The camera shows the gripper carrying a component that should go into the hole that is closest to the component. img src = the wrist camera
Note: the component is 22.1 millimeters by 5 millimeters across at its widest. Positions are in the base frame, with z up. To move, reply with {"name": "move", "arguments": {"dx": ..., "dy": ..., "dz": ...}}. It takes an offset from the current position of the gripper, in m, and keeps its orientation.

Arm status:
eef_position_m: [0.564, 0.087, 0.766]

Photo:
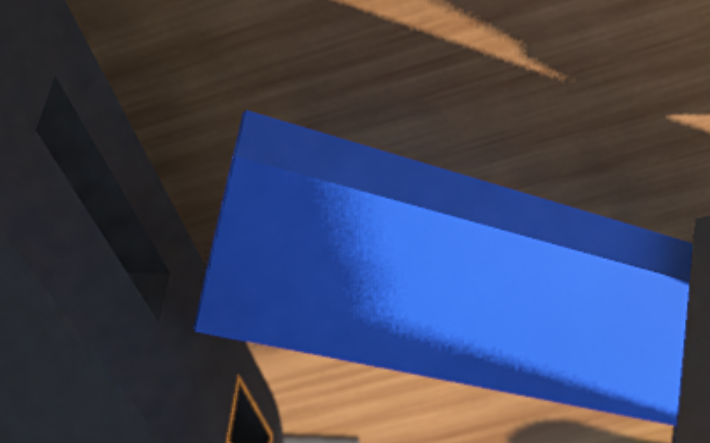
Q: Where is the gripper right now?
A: [0.564, 0.087, 0.766]
